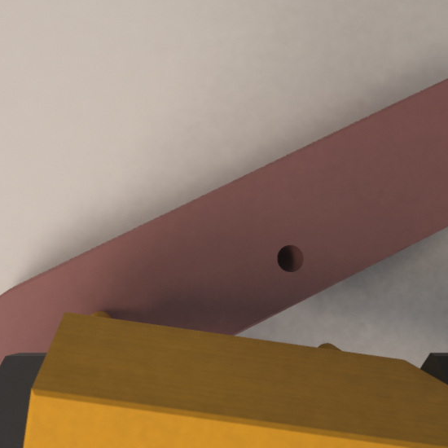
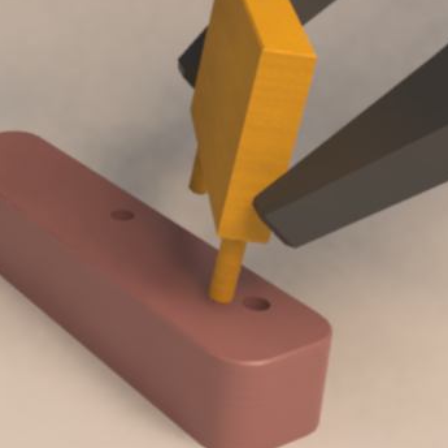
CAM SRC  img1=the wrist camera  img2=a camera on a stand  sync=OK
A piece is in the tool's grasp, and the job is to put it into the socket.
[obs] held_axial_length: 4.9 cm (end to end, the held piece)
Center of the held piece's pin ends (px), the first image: (212, 338)
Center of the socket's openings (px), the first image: (192, 307)
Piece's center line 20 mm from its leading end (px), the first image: (237, 374)
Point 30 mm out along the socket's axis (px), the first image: (242, 330)
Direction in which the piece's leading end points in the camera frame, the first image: [0.00, -0.03, 1.00]
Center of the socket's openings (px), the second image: (184, 256)
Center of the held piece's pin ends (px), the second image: (208, 240)
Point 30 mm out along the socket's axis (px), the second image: (197, 107)
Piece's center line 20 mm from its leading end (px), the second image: (230, 147)
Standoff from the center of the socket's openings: 1 mm
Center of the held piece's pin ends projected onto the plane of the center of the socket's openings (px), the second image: (207, 247)
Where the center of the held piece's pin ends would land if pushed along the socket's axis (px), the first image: (210, 337)

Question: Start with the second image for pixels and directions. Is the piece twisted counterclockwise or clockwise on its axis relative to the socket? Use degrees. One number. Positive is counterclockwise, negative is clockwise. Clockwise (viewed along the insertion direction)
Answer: -34

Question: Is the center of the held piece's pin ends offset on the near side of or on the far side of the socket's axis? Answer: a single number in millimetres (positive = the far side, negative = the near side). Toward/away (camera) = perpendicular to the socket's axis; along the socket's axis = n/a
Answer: +4

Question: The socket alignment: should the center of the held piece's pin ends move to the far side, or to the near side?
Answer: Near side

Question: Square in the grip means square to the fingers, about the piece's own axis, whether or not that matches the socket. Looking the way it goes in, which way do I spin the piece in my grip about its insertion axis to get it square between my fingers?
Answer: Counterclockwise

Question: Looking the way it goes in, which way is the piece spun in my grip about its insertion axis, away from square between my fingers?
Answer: Clockwise

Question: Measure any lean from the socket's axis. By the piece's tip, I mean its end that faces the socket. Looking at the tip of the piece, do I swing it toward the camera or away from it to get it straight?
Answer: Toward

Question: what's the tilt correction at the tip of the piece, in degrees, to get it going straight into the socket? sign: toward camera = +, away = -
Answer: +2°

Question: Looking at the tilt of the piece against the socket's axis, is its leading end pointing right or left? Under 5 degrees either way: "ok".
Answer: Left

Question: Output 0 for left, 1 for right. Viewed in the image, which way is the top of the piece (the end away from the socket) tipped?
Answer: 1
